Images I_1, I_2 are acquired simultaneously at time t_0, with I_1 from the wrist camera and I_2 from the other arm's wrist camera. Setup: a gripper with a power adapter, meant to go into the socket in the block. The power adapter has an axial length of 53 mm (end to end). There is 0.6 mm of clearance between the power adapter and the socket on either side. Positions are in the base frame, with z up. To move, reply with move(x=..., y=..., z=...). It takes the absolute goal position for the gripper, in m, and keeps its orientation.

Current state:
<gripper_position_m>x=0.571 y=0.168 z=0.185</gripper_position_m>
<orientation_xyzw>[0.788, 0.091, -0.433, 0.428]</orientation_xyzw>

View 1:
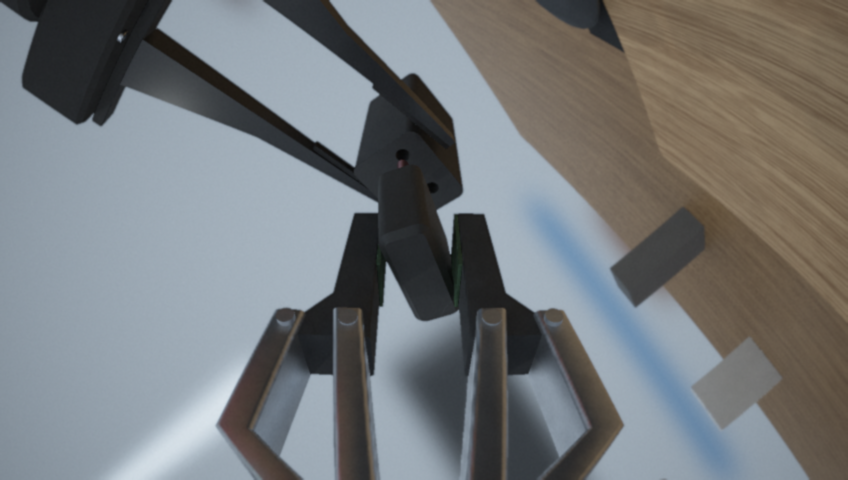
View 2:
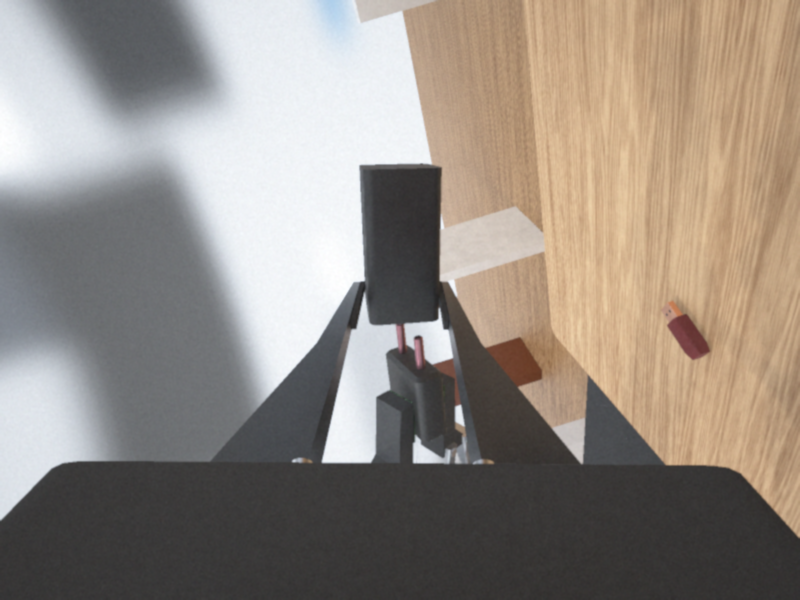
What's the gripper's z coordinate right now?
0.185 m
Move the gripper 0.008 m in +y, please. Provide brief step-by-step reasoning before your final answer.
Now at x=0.571 y=0.168 z=0.185
Move by x=0.000 y=0.008 z=0.000
x: 0.571 + 0.000 = 0.571
y: 0.168 + 0.008 = 0.176
z: 0.185 + 0.000 = 0.185
=> move(x=0.571, y=0.176, z=0.185)
